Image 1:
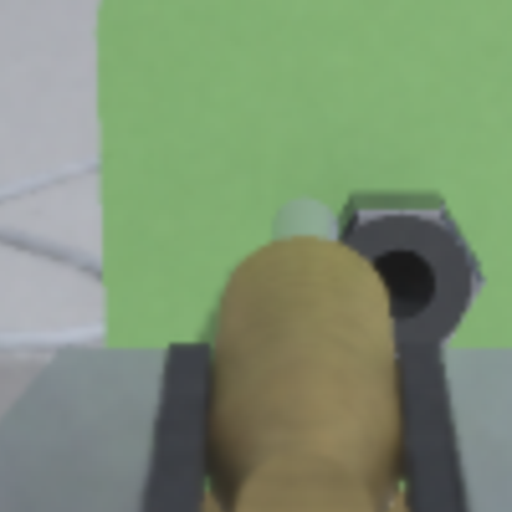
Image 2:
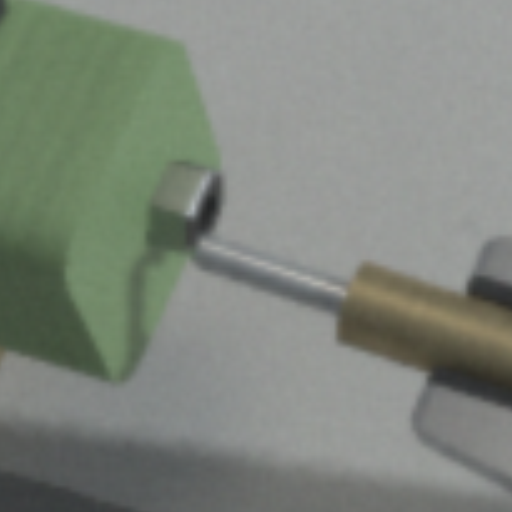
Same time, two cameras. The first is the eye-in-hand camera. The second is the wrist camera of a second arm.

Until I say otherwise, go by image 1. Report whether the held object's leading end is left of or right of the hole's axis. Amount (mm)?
left, 6 mm
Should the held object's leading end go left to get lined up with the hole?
no
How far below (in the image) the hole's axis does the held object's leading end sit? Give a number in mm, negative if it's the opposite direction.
-4
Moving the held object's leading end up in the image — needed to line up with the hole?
no
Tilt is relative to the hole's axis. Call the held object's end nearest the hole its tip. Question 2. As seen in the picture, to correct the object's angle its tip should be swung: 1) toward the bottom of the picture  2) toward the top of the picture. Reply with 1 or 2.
1
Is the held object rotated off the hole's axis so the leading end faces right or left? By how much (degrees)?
right, 1.3 deg
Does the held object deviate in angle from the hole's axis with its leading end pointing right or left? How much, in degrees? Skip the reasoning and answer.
right, 1.3 deg
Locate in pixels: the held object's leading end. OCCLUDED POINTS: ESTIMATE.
x=304, y=227
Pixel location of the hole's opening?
x=399, y=284
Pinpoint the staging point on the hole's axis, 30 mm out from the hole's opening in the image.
x=433, y=433
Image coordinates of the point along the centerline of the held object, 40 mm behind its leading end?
x=304, y=465
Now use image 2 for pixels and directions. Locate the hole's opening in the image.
x=206, y=213
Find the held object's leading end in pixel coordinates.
x=196, y=248
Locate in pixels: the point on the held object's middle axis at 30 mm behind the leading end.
x=457, y=337
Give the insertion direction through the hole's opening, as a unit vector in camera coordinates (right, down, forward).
[-0.95, -0.27, 0.15]
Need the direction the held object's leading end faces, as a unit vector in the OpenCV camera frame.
[-0.94, -0.31, 0.12]
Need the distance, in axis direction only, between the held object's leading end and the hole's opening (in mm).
2 mm
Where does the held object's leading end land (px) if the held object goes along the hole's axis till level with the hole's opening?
x=179, y=243
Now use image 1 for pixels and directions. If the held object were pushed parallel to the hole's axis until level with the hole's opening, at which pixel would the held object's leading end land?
x=303, y=220
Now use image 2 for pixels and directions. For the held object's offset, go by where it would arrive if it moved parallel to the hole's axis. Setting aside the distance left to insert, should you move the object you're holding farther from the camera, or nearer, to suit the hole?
Farther
